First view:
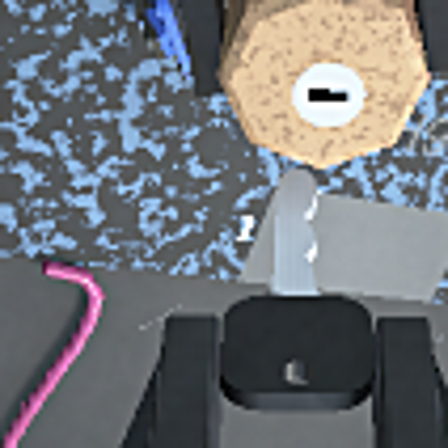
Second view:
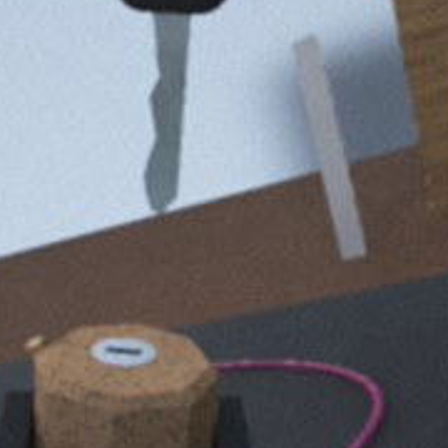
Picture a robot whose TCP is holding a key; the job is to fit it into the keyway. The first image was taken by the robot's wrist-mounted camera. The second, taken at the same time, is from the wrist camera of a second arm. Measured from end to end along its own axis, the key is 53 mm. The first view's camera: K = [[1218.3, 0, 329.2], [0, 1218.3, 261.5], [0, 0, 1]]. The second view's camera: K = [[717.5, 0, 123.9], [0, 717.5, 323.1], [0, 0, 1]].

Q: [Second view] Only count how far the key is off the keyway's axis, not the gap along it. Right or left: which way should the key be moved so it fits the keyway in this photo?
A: left
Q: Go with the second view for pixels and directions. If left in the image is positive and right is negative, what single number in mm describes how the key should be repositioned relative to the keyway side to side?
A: +5 mm
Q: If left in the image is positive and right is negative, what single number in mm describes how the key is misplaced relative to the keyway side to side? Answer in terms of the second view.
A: -5 mm
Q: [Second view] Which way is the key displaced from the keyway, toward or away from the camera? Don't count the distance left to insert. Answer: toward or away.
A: toward
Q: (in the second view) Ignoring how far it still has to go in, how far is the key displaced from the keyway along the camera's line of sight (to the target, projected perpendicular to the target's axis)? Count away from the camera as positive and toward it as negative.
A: -3 mm
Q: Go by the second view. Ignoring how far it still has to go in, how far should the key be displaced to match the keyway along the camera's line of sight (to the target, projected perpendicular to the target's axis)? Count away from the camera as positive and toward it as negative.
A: +3 mm
